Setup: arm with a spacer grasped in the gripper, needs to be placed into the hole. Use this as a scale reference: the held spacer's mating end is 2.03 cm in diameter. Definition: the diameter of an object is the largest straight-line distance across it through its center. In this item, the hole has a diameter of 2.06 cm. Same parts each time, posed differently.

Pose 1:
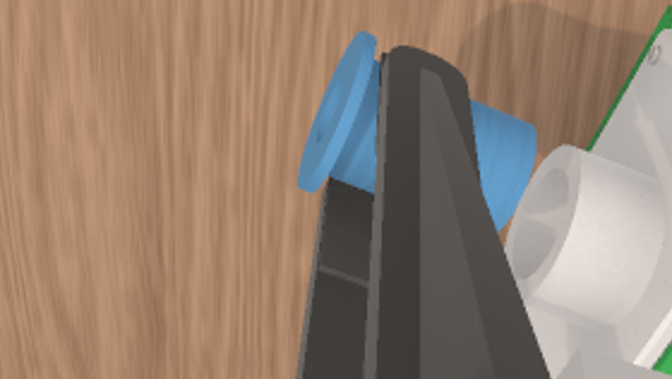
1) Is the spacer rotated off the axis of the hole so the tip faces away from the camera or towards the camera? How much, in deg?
Away, 1°
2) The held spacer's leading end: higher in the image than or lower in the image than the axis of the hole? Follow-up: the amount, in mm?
Higher, 5.1 mm
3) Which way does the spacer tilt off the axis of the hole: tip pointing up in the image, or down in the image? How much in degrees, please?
Down, 1°
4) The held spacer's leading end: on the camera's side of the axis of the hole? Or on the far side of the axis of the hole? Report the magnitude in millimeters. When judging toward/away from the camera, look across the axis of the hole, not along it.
Camera's side, 2.8 mm
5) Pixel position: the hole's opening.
x=539, y=223
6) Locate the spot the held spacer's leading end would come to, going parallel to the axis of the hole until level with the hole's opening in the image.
x=554, y=197
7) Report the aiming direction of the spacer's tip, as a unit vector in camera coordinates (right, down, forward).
[0.91, 0.38, 0.19]

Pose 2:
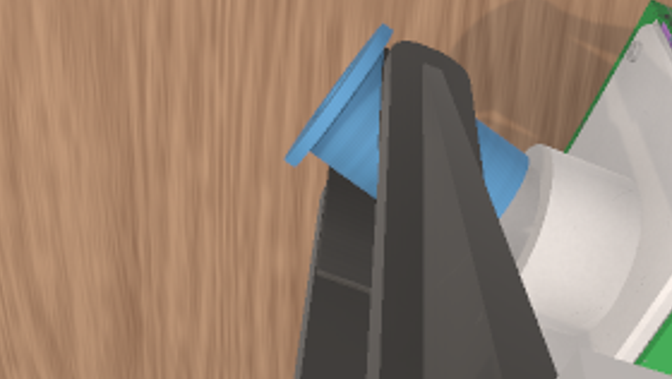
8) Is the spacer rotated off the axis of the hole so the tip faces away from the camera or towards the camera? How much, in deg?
Towards, 4°
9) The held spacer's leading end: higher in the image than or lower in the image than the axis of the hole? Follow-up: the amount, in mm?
Higher, 1.9 mm
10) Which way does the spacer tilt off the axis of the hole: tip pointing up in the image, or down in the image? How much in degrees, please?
Down, 15°
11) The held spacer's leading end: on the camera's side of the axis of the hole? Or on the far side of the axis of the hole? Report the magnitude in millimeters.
Camera's side, 1.3 mm
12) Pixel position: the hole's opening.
x=511, y=224
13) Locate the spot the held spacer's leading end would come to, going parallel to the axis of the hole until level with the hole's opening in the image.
x=517, y=215
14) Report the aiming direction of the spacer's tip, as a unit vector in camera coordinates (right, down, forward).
[0.80, 0.59, 0.07]

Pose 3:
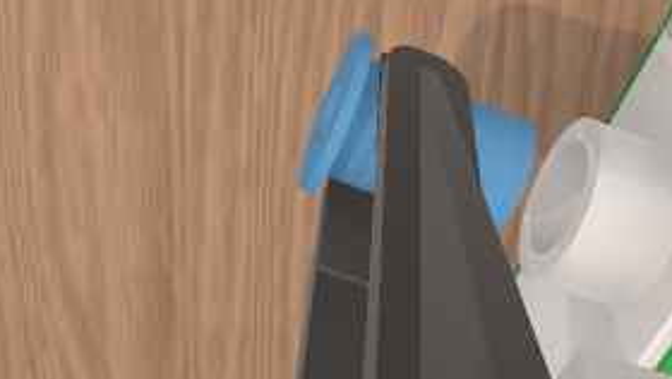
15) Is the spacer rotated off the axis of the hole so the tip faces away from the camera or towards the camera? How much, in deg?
0°
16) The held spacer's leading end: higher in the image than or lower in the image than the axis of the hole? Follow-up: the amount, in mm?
0.0 mm
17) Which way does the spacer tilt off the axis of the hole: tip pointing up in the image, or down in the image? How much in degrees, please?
0°
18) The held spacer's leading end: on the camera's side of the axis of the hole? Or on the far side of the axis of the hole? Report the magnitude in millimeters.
0.0 mm
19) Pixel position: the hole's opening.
x=558, y=197
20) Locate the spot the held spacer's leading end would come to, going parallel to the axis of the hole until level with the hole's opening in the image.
x=558, y=197
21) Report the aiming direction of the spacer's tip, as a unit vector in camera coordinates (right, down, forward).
[0.91, 0.37, 0.17]

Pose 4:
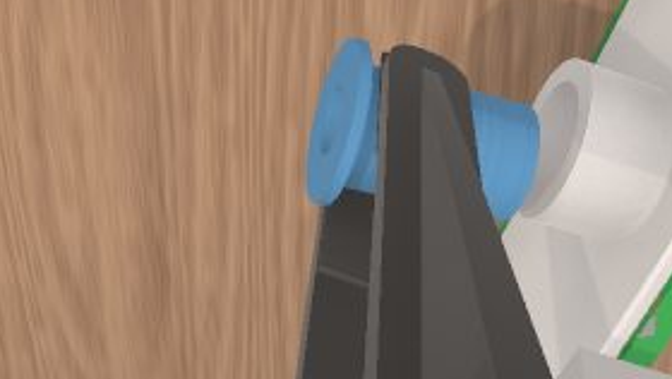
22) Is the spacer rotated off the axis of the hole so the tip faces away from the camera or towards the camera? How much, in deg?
Away, 4°
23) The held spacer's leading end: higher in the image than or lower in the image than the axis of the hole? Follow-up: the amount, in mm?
Lower, 6.1 mm
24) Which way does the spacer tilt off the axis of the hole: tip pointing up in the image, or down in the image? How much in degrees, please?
Up, 4°
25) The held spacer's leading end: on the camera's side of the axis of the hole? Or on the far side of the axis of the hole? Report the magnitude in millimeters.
Camera's side, 1.9 mm
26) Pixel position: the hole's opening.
x=550, y=137
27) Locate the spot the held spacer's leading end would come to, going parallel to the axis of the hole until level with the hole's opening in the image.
x=542, y=172
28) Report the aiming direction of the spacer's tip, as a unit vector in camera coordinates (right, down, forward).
[0.93, 0.25, 0.27]

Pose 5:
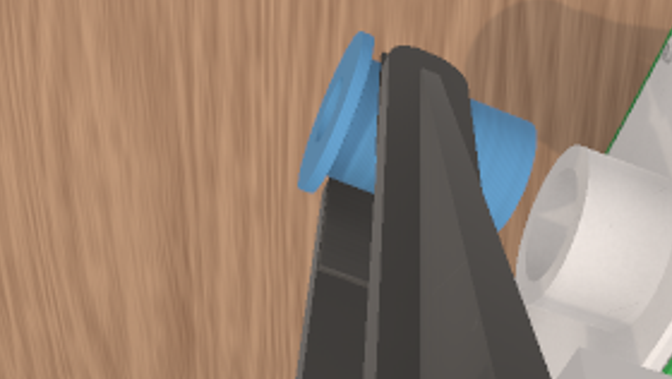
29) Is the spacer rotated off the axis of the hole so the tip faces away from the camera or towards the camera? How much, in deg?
Away, 3°
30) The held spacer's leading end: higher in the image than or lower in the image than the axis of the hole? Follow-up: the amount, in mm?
Higher, 5.0 mm
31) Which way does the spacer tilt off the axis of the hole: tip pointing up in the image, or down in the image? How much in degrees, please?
Down, 1°
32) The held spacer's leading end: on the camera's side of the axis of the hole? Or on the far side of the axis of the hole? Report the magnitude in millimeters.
Camera's side, 2.4 mm
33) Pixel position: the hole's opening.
x=550, y=224
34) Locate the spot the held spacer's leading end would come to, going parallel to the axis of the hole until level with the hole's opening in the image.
x=564, y=198
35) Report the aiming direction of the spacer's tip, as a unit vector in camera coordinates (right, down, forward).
[0.91, 0.37, 0.17]

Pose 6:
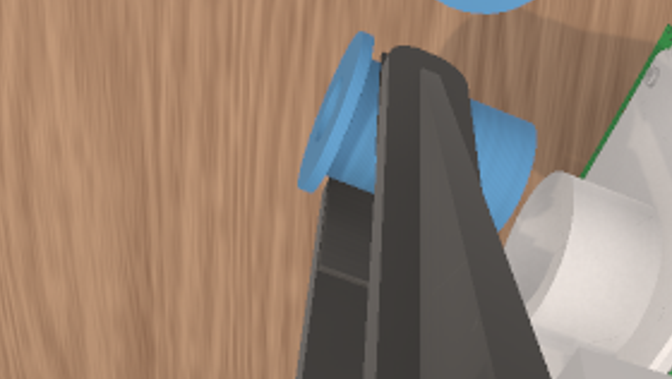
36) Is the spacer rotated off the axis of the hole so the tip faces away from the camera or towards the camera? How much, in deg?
0°
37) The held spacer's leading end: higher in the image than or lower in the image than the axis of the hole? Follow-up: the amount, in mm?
Higher, 10.1 mm
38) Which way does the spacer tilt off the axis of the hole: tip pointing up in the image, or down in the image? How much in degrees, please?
0°
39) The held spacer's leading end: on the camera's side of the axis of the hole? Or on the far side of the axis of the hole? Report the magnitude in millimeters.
Far side, 1.6 mm
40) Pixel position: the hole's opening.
x=531, y=252
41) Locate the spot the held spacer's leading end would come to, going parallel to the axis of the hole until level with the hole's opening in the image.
x=549, y=194
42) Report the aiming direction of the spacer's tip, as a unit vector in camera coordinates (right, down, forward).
[0.91, 0.37, 0.16]

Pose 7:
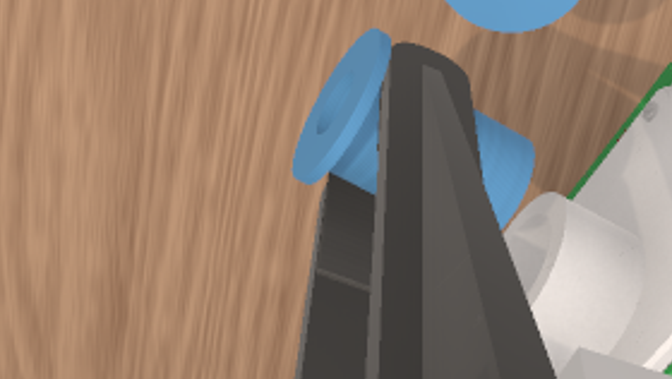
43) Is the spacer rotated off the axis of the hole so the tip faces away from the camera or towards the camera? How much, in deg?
Away, 5°
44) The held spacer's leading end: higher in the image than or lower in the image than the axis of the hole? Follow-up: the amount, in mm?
Higher, 10.0 mm
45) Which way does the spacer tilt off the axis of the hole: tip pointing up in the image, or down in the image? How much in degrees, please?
0°
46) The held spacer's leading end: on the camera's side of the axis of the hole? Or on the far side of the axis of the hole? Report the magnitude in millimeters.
Camera's side, 0.9 mm
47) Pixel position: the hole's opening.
x=517, y=266
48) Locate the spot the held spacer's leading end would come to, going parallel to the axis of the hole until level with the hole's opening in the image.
x=545, y=216
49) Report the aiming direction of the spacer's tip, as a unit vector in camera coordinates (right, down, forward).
[0.84, 0.48, 0.26]

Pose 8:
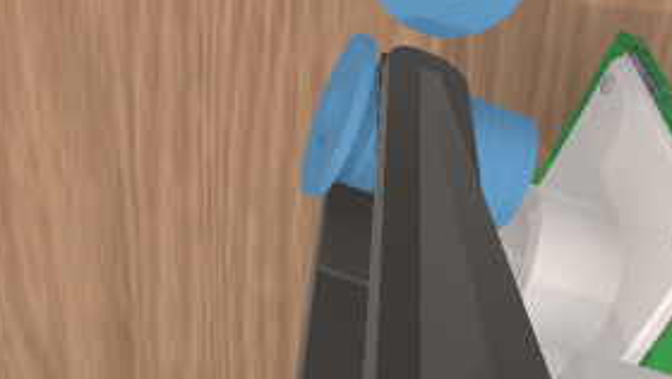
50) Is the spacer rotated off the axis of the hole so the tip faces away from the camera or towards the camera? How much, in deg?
0°
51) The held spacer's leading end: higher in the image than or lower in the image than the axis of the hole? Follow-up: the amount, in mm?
Higher, 14.5 mm
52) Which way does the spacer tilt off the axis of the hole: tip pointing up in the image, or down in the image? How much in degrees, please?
0°
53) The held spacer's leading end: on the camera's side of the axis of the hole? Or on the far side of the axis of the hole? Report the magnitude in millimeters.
Camera's side, 9.4 mm
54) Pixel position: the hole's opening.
x=501, y=258
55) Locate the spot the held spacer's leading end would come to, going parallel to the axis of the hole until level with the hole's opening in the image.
x=546, y=186
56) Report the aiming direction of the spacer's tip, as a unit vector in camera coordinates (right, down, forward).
[0.91, 0.34, 0.24]
